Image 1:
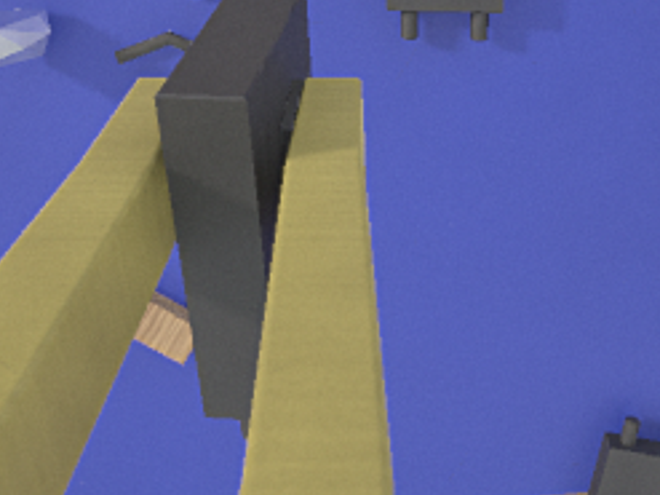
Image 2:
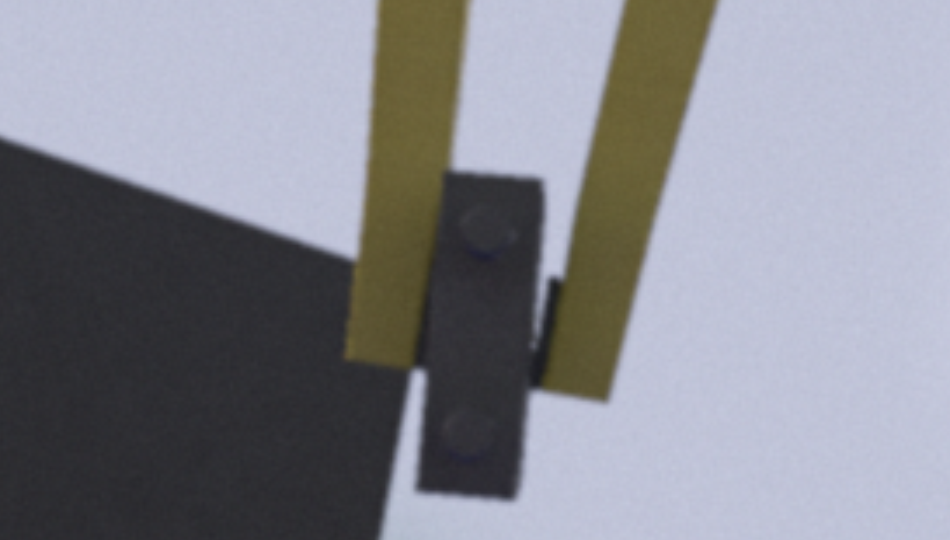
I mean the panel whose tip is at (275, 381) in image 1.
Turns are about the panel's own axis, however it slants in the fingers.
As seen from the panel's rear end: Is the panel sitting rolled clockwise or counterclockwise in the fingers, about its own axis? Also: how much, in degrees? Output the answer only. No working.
clockwise, 5°
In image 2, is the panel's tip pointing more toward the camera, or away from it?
toward
